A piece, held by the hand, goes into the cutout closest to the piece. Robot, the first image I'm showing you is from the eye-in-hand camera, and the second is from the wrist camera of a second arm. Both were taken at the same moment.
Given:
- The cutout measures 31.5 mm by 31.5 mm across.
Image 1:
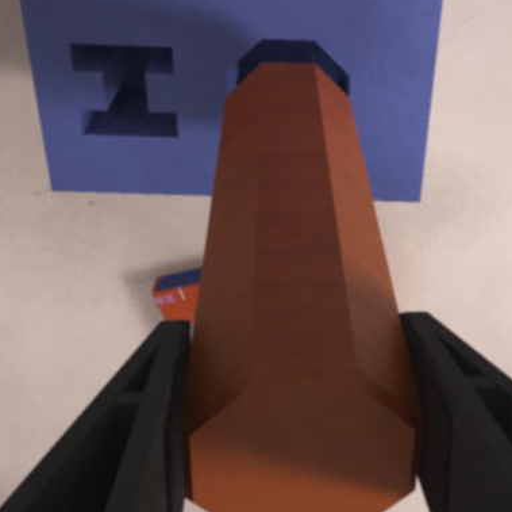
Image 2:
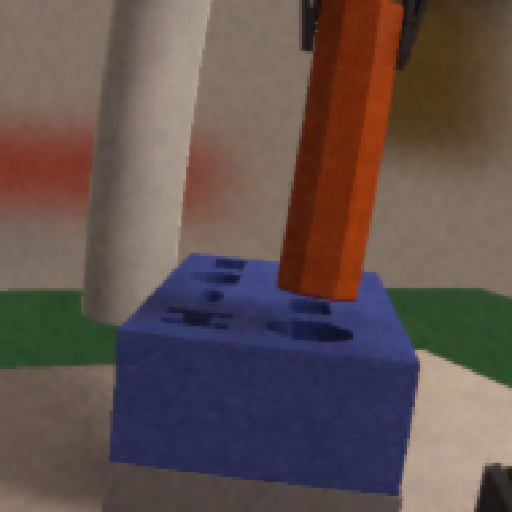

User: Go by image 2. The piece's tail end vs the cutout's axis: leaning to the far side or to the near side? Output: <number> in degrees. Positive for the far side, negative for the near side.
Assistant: 3
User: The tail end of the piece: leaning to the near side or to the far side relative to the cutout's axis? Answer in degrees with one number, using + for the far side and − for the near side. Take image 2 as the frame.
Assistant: 3
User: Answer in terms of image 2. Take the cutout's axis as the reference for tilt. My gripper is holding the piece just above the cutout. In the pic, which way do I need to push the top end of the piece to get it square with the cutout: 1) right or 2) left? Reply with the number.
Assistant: 2
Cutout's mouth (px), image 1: (287, 97)
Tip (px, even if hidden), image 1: (287, 118)
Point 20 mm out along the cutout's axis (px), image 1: (284, 133)
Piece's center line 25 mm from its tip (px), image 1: (289, 165)
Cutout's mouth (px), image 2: (309, 330)
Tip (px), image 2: (315, 293)
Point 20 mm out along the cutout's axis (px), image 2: (316, 276)
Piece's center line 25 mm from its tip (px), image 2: (327, 225)
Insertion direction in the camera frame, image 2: [-0.08, 0.97, 0.23]
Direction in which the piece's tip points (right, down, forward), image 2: [-0.15, 0.97, 0.18]
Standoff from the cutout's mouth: 13.6 mm
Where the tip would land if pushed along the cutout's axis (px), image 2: (311, 330)
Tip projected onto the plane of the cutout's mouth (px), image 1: (290, 95)
